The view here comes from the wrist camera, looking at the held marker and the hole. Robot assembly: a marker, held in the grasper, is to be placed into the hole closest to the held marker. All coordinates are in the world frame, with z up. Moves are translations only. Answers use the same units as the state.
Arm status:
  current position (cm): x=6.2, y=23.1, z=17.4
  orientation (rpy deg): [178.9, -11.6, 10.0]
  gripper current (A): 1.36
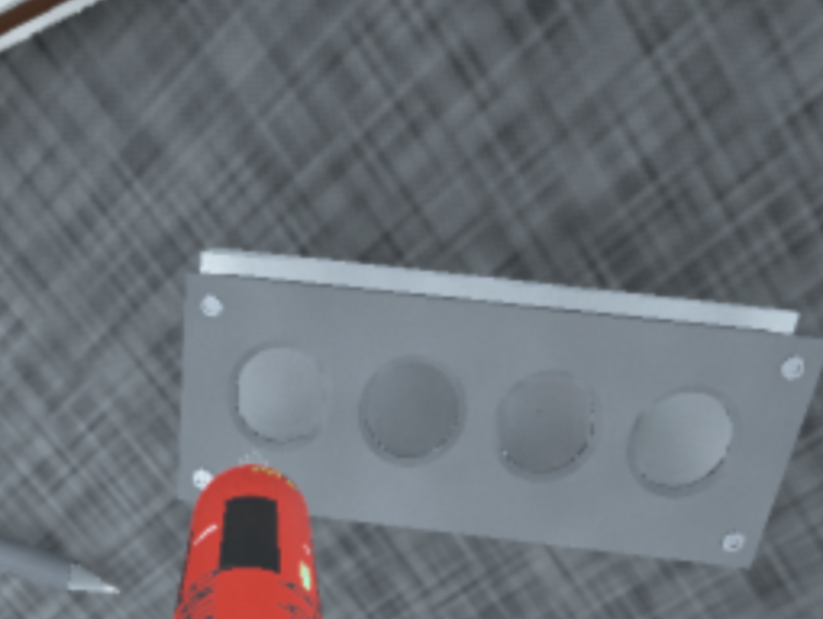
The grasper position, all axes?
x=6.2, y=23.1, z=17.4

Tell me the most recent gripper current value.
1.36 A
